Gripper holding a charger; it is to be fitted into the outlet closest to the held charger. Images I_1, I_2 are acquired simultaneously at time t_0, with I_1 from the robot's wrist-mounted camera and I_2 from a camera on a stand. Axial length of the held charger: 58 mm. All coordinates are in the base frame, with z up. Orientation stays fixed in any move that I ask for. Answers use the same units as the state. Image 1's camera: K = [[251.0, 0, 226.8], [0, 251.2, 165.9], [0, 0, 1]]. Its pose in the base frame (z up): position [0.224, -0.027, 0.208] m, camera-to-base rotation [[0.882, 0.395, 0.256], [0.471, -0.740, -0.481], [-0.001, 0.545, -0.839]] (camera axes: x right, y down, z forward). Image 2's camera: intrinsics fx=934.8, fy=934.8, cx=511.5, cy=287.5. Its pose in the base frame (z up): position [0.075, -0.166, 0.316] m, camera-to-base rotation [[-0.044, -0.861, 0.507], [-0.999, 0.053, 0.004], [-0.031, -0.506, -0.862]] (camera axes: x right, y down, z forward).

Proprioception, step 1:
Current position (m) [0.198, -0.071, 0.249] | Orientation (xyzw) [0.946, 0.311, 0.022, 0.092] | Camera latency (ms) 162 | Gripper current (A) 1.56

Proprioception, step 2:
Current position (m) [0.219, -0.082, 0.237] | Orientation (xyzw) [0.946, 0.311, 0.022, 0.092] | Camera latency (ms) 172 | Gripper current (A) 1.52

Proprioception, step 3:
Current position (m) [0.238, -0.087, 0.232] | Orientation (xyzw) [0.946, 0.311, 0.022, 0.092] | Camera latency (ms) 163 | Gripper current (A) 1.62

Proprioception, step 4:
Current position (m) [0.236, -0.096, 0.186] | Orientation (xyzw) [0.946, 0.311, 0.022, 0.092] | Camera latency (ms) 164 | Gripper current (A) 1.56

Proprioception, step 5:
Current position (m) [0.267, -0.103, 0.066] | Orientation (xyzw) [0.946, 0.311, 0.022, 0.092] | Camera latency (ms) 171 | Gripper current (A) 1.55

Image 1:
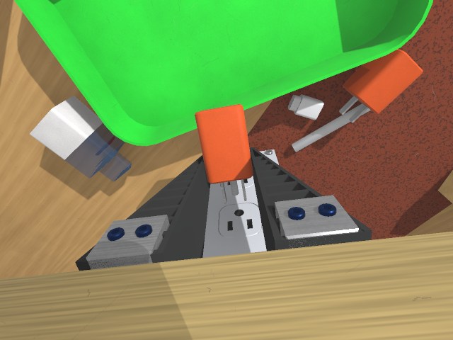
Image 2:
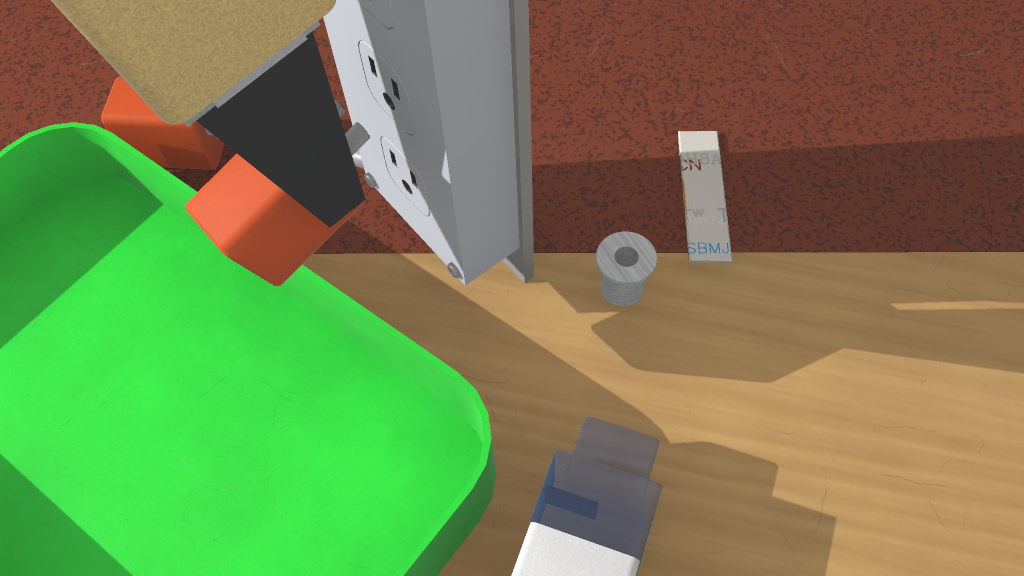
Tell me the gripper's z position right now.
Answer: 0.066
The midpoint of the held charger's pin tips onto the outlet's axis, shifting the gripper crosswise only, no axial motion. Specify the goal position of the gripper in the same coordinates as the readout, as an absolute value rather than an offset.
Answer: [0.268, -0.103, 0.073]
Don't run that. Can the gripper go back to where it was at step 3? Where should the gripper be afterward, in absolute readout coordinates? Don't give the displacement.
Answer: [0.238, -0.087, 0.232]
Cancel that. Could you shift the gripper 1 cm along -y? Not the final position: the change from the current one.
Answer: [0.000, -0.010, 0.000]
